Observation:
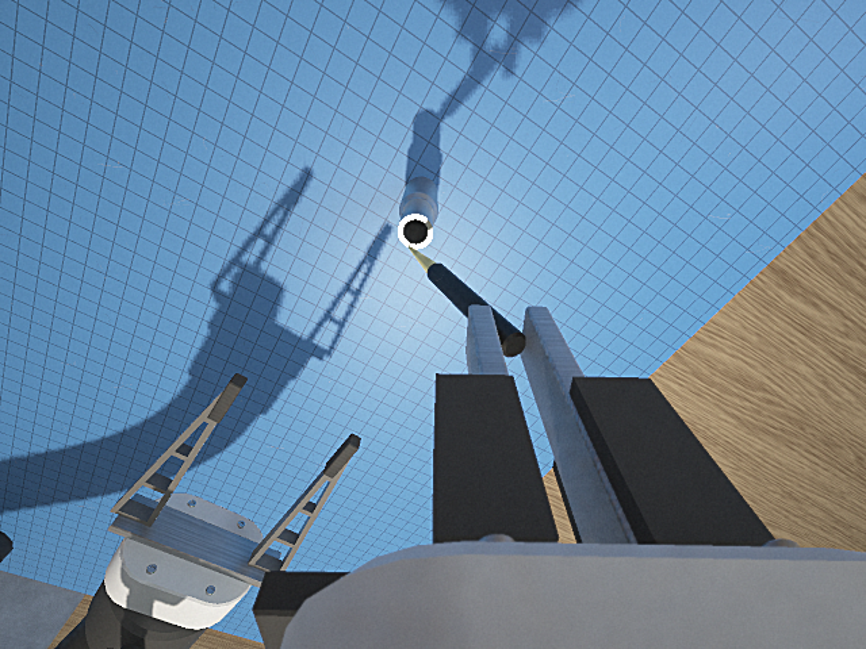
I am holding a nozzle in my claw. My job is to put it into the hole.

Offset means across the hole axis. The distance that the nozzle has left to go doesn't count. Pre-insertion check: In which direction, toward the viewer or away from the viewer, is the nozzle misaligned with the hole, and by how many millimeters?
Away from the viewer, 8.1 mm
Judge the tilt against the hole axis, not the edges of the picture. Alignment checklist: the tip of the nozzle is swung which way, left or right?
left
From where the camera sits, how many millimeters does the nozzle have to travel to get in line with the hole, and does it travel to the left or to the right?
2.2 mm, to the right
